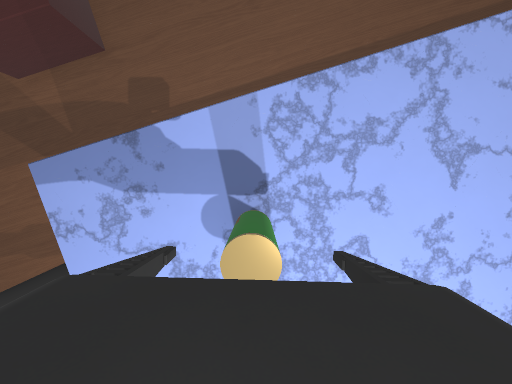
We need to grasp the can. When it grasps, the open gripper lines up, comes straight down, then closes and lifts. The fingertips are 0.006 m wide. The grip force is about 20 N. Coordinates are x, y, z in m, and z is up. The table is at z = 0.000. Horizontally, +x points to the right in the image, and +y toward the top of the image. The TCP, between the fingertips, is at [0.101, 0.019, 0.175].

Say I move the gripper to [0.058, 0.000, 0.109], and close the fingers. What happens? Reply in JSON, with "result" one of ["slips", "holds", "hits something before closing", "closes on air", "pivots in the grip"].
{"result": "hits something before closing"}

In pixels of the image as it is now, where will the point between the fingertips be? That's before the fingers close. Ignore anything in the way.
[210, 249]

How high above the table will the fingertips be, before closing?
0.109 m
